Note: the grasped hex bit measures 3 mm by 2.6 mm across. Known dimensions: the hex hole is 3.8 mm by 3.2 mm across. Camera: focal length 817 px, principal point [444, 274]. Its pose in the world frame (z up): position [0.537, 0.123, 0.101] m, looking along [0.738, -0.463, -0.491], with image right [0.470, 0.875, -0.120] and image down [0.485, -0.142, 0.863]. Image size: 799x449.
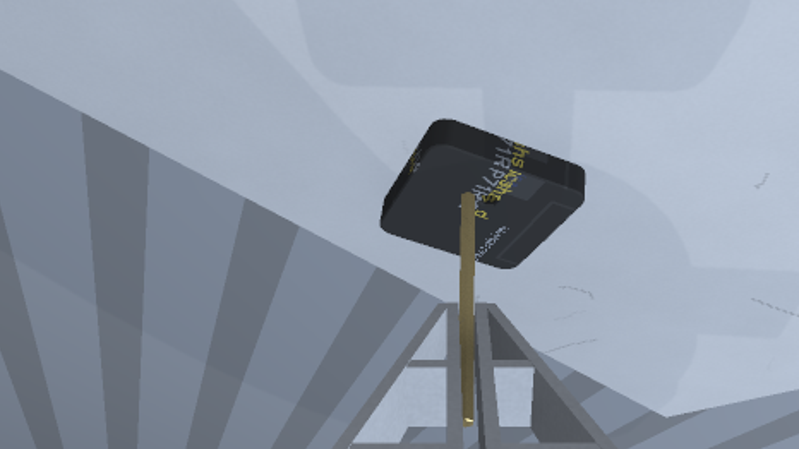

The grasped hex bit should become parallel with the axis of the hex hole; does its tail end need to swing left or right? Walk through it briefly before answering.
Leading end at [468, 196]
30 mm back along its center line: [466, 327]
If it were straight, that would be at [450, 336]
The difference has a component of 15.3 px right
At about 5.79 px/mm, that's 15.3 / 5.79 = 2.6 mm
Its tail end leans asin(2.6 / 30) = 5° that way, so its leading end points left
=> left

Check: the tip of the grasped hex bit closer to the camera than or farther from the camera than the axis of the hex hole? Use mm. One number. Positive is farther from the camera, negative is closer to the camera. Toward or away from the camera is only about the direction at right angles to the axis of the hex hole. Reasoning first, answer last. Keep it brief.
Leading end at [468, 196], hex hole at [488, 200]
Gap along the axis ≈ 3.6 mm
Pushed straight in, it lands at [470, 181]
Its miss has a component of 17.1 px closer to the camera
Scale that way ≈ 2.95 px/mm
Offset = 17.1 / 2.95 = 5.8 mm
=> -5.8

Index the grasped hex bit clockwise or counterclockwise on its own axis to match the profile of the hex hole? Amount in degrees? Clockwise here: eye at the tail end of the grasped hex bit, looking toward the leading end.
Unclear from this view: somewhere between 30° clockwise and 16° counterclockwise. A closer look or another angle would help.

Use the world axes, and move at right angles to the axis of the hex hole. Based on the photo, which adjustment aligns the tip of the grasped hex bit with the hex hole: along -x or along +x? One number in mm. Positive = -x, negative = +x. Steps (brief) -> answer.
Move right ≈ 4.0 mm, along [0.50, 0.87, 0.00]
Move farther from the camera ≈ 5.8 mm, along [0.87, -0.50, 0.00]
x: 4.0 × 0.5 + 5.8 × 0.87 = 7.0 mm
=> -7.0

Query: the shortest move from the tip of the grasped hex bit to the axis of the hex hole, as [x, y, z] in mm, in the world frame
[7.1, 0.6, 0.0]

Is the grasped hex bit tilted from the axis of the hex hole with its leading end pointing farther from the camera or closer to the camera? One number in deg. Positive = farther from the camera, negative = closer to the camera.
7

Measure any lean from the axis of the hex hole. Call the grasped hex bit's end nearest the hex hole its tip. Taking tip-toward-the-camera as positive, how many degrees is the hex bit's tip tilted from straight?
-7 degrees

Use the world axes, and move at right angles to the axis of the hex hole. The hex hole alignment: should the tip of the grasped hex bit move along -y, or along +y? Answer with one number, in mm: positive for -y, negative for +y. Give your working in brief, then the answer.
Move right ≈ 4.0 mm, along [0.50, 0.87, 0.00]
Move farther from the camera ≈ 5.8 mm, along [0.87, -0.50, 0.00]
y: 4.0 × 0.87 + 5.8 × -0.5 = 0.6 mm
=> -0.6
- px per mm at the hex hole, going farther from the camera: 2.9
